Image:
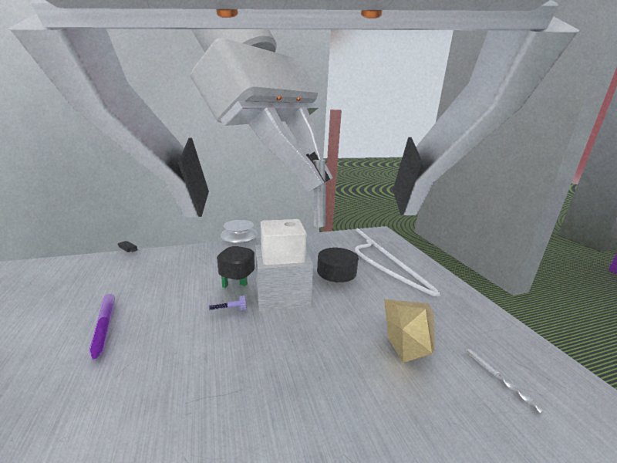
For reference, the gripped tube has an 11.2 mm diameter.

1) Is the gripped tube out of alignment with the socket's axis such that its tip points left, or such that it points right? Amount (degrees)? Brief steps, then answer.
Tip at [319, 225]
50 mm back along its center line: [319, 173]
If it were straight, that would be at [322, 173]
The difference has a component of 3.5 px left
At about 1.1 px/mm, that's 3.5 / 1.1 = 3.2 mm
Its top leans asin(3.2 / 50) = 4° that way, so its tip points right
Answer: Right, 4°

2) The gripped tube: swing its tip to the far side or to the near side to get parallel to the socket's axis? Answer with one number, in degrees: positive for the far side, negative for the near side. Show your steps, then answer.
If it were straight, the gripped tube would be seen about 68° from end-on
It's seen about 72° from end-on
Its top leans 72 - 68 = 4° to the far side, so its tip points to the near side
Answer: 4

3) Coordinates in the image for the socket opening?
[289, 224]

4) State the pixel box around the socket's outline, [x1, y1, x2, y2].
[284, 222, 295, 226]

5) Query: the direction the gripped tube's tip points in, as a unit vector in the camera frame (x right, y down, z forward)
[0.02, 0.94, 0.33]

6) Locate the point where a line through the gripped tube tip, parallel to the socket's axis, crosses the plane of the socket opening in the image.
[319, 231]
